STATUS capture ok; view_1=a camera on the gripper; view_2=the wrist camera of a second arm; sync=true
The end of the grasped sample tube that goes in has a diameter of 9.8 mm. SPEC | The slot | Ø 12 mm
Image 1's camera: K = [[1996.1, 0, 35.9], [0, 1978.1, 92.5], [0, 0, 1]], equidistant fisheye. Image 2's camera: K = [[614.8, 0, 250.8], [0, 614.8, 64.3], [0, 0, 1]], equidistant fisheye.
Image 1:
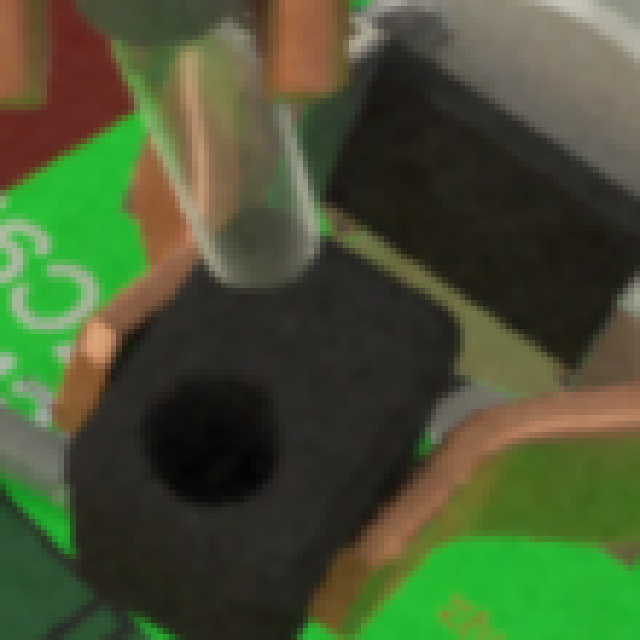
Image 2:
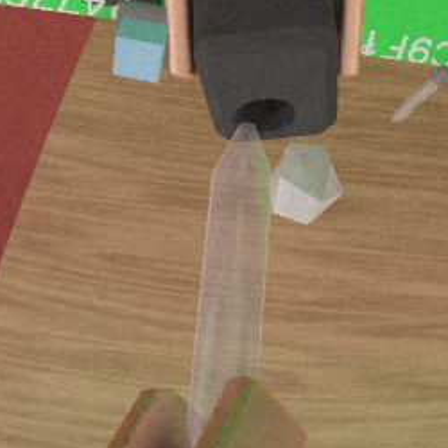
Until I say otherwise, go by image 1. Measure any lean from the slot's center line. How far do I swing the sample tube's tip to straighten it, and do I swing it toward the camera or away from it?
4°, toward the camera
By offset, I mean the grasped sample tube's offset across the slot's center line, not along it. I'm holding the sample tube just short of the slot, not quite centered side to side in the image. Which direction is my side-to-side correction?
Leftward.
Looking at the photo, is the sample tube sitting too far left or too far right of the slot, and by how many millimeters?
Too far right, 2.6 mm
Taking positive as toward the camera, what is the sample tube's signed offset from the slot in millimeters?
-12.7 mm
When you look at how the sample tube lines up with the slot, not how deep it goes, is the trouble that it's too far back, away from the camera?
Yes
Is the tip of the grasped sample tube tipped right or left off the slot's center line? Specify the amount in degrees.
11 deg right
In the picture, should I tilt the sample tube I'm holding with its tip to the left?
Yes
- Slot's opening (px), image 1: (214,438)
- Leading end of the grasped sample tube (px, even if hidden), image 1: (272,271)
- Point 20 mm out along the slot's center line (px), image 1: (225,359)
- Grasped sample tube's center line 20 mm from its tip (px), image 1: (240,179)
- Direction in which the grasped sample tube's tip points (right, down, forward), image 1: [0.23, 0.43, 0.87]
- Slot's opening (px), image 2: (266,118)
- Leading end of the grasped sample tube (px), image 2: (247,125)
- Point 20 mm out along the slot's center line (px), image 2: (273,213)
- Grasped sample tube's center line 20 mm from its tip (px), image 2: (236,241)
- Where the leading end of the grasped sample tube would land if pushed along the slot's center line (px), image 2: (245,81)
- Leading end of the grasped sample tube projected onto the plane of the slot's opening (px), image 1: (266,310)
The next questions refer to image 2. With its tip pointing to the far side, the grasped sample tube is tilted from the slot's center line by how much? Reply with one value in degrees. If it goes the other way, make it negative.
-8
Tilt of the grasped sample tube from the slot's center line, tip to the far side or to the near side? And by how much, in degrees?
8 deg to the near side
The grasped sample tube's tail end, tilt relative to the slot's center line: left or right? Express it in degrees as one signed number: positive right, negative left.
-8
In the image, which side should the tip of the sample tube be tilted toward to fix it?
Left
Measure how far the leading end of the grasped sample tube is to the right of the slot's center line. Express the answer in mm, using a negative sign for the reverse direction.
-3.5
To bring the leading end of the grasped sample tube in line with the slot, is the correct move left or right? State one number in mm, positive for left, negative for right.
-3.5
